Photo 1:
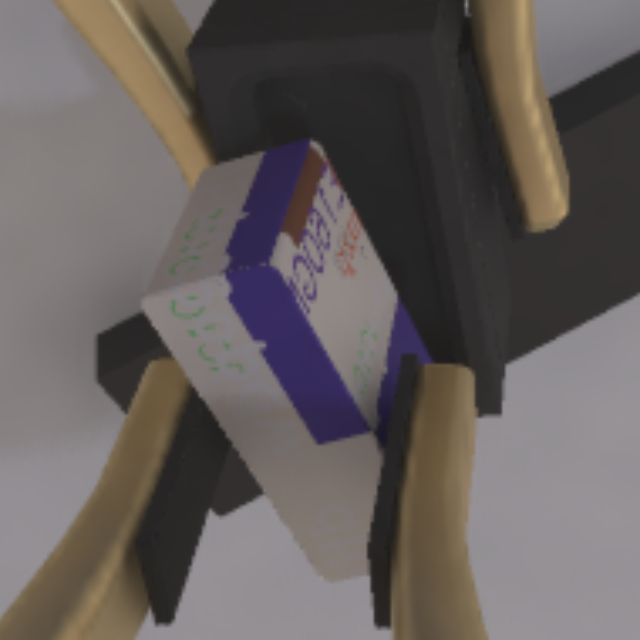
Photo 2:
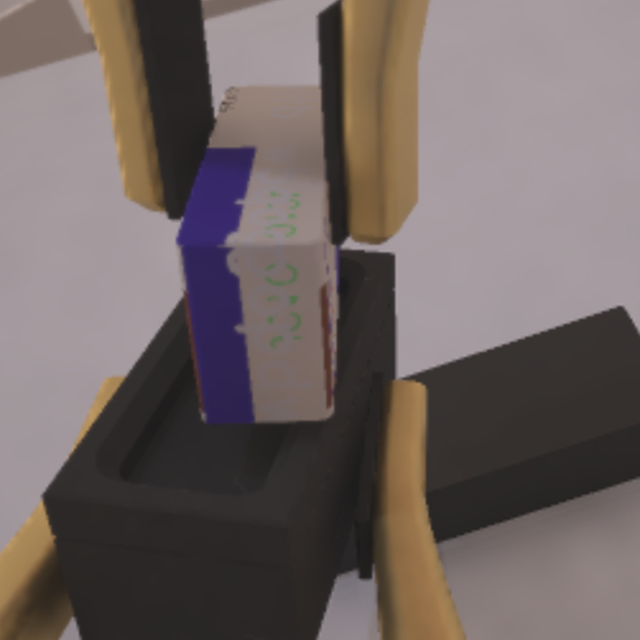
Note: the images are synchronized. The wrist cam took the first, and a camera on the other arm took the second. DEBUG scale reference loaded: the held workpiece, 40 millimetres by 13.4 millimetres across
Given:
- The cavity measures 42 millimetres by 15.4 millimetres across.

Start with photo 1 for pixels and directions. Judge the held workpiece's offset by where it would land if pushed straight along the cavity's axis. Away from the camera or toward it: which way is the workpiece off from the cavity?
away
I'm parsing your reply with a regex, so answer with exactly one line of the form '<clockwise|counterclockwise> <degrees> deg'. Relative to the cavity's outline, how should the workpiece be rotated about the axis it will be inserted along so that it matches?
clockwise 13 deg
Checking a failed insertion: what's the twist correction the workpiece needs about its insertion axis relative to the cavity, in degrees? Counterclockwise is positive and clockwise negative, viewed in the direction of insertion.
-13°
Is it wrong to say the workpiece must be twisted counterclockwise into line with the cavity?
Yes
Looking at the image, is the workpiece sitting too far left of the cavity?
Yes
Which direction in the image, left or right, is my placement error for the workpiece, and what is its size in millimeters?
Left, 1.0 mm
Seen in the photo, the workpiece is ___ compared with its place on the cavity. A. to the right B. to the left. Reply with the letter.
B
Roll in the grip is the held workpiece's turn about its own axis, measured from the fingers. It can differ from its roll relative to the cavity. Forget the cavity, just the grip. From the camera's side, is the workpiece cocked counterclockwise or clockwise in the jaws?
counterclockwise
